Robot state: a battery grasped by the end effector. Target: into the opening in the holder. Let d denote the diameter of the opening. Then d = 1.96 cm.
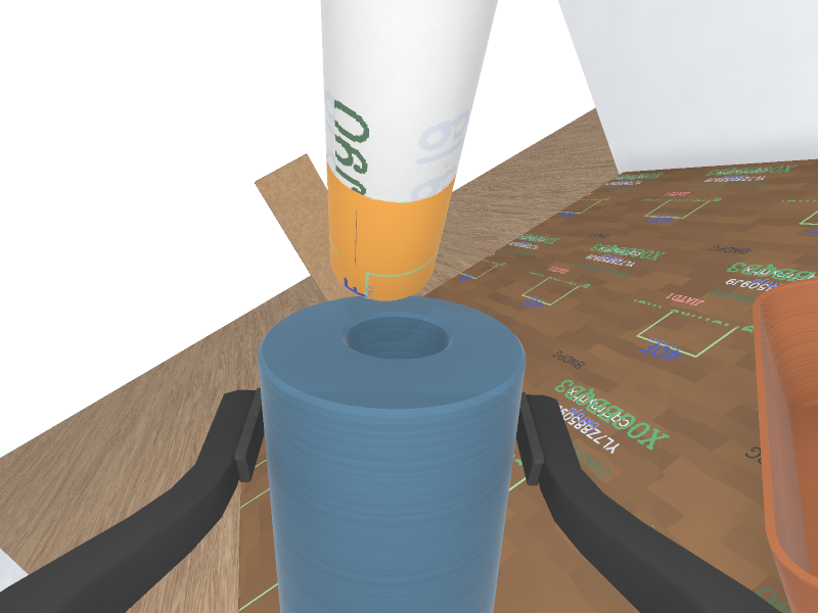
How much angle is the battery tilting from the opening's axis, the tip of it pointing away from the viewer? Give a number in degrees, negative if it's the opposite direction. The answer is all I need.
+34.8
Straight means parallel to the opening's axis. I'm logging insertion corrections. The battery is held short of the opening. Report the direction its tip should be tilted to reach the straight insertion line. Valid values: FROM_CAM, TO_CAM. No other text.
TO_CAM
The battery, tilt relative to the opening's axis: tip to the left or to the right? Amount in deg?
Left, 3.7°
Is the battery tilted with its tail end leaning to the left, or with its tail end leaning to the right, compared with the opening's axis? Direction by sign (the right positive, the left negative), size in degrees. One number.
+3.7
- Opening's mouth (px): [397, 333]
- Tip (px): [382, 259]
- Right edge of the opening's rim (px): [449, 333]
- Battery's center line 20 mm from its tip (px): [391, 172]
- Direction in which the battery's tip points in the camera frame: [-0.11, 0.55, 0.83]
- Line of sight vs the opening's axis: 65.3°
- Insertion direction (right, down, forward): [-0.03, 0.93, 0.37]
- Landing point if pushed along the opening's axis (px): [381, 334]
